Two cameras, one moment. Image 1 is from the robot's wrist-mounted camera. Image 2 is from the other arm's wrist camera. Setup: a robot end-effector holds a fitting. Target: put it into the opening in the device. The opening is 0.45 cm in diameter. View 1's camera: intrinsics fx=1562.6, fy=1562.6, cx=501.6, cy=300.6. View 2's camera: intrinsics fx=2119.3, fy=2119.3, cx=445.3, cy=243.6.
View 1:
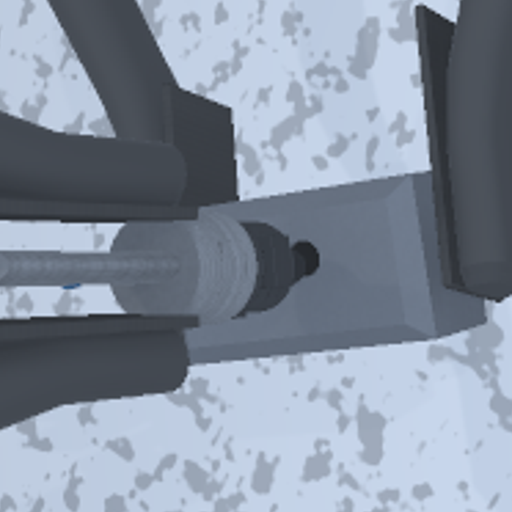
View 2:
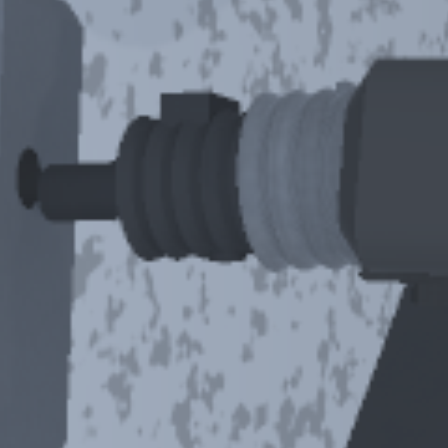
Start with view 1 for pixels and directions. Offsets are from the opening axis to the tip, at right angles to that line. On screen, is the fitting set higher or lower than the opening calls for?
lower
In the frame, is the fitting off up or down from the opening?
down
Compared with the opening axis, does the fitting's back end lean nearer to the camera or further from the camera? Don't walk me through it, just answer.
nearer
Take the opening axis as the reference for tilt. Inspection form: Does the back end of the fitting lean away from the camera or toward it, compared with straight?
The back end leans 3° toward the camera.
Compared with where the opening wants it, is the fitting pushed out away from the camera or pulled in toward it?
Pushed out
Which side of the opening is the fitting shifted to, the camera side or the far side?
The far side, 1.1 mm.
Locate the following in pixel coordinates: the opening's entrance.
(304, 258)
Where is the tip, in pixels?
(291, 266)
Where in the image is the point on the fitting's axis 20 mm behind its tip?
(194, 267)
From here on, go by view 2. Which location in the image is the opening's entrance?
(28, 178)
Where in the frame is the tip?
(50, 193)
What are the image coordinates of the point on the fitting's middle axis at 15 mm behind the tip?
(240, 183)
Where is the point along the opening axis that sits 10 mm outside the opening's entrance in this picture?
(159, 179)
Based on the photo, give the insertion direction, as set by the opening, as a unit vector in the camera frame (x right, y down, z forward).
[-0.98, -0.02, 0.21]
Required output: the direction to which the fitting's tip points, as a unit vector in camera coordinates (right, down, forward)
[-0.95, 0.04, 0.30]
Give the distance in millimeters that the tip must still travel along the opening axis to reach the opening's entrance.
1.4 mm
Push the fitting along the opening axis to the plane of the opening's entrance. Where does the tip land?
(32, 193)
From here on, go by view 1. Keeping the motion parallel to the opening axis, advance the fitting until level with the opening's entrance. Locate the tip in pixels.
(298, 265)
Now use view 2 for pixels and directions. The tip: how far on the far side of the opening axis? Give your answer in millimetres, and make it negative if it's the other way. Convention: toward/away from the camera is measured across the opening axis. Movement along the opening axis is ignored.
0.6
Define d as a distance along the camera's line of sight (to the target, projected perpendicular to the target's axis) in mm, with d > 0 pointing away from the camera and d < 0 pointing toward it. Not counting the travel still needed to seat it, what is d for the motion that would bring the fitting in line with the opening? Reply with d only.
-0.6
